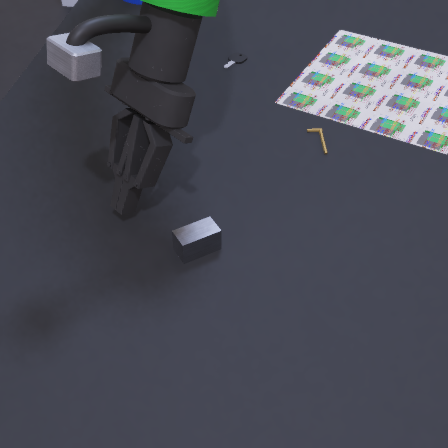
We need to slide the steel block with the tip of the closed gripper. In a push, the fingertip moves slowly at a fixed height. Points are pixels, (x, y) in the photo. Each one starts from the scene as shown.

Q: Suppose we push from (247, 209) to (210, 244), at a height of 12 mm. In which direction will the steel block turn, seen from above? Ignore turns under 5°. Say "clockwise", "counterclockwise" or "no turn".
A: clockwise

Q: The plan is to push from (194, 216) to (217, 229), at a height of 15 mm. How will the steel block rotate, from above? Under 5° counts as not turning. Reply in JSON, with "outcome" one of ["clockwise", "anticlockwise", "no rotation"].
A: {"outcome": "clockwise"}

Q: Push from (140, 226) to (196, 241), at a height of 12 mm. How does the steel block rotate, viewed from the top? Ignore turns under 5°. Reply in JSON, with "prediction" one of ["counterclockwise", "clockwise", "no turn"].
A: {"prediction": "counterclockwise"}
